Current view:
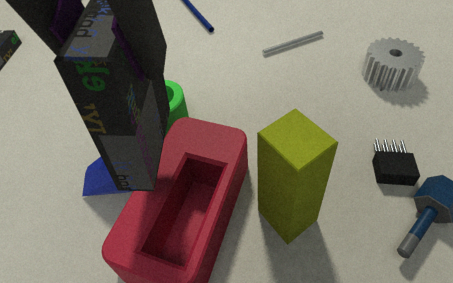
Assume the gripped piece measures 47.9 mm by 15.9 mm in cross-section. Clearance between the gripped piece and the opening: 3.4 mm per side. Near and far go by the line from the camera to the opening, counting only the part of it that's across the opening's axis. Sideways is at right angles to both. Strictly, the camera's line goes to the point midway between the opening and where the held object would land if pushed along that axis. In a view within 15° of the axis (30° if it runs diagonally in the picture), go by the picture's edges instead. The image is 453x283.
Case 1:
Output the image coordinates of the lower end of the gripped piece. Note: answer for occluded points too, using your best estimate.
[147, 146]
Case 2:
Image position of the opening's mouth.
[185, 203]
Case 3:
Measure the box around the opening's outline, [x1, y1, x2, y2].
[139, 155, 223, 265]
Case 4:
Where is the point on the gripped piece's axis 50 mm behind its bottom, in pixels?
[123, 70]
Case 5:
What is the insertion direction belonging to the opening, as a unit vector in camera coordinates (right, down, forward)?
[0.08, 0.71, 0.70]
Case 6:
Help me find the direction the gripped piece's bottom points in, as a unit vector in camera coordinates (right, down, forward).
[0.01, 0.70, 0.72]
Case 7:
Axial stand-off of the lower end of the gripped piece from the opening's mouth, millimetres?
28.9 mm
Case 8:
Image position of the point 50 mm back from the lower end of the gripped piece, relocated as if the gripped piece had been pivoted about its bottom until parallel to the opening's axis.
[115, 68]
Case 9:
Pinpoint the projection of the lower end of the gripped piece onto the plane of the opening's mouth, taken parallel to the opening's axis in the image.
[159, 177]
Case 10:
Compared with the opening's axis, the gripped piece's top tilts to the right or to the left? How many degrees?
Right, 3 degrees
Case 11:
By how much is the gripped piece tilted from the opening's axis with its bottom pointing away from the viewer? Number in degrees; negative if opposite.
+3
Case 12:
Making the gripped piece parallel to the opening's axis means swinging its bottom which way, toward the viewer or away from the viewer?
Toward
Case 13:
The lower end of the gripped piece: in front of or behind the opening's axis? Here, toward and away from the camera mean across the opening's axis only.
Behind
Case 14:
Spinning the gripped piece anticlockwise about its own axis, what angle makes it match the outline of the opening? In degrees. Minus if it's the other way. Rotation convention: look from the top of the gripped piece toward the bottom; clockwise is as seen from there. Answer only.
-18
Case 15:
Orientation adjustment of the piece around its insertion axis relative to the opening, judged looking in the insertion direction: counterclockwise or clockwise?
clockwise
